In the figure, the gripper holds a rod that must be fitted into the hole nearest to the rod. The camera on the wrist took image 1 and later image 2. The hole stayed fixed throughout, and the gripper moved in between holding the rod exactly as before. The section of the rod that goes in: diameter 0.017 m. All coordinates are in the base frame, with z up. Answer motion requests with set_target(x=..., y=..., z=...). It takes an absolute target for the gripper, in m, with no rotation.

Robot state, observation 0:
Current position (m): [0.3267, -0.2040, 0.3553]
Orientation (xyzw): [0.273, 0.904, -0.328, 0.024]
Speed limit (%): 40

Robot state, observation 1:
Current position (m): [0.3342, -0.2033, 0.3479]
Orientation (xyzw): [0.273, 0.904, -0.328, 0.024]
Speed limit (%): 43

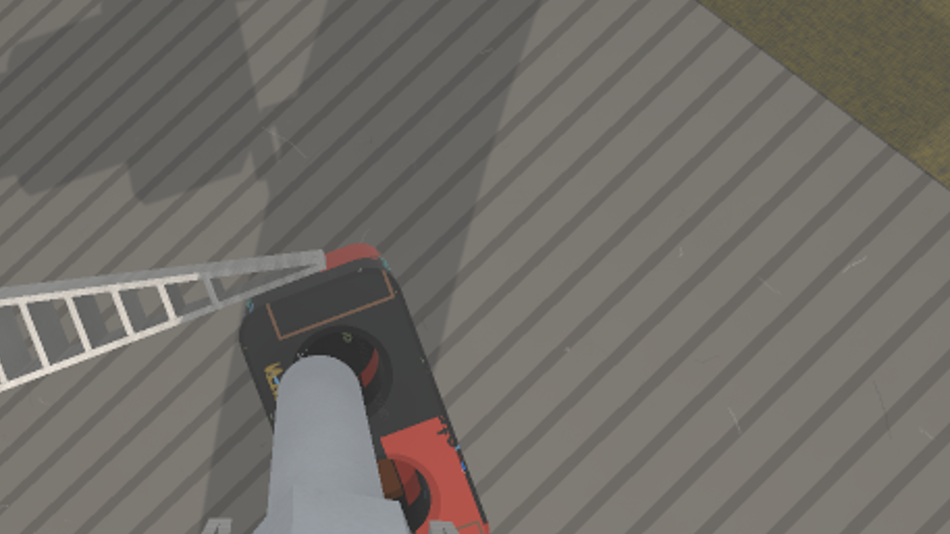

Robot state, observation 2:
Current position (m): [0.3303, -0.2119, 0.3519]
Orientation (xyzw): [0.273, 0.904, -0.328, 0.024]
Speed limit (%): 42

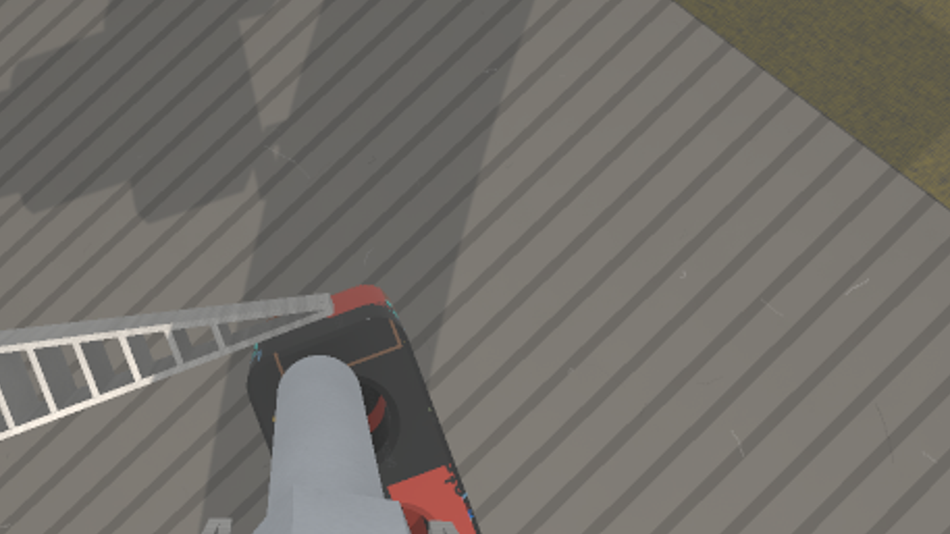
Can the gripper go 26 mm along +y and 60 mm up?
set_target(x=0.3303, y=-0.1859, z=0.4119)
